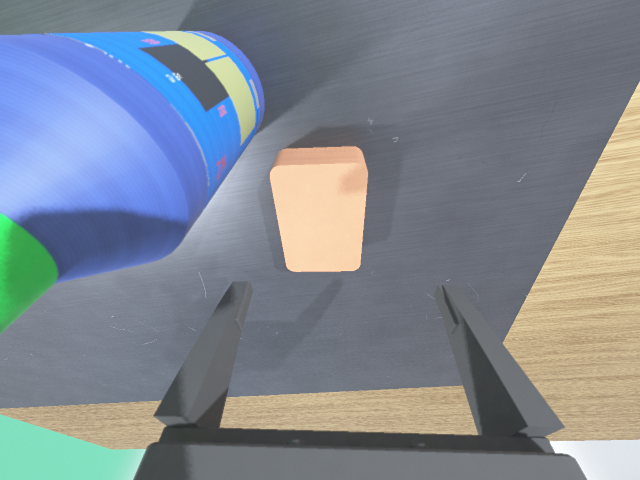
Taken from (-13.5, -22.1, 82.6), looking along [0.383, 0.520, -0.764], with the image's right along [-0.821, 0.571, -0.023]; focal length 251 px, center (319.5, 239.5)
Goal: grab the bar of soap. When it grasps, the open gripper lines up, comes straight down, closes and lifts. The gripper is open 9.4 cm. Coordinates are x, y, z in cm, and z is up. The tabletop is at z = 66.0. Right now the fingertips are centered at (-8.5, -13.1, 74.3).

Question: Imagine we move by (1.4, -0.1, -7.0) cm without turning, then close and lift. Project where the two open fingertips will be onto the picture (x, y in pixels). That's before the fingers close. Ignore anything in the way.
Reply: (259, 218) and (385, 220)

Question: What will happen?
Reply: It's held firmly, and lifts cleanly.

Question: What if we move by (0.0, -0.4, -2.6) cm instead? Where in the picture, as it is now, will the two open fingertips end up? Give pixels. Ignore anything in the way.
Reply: (257, 247) and (419, 250)

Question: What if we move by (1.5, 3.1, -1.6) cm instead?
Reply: (274, 300) and (419, 303)
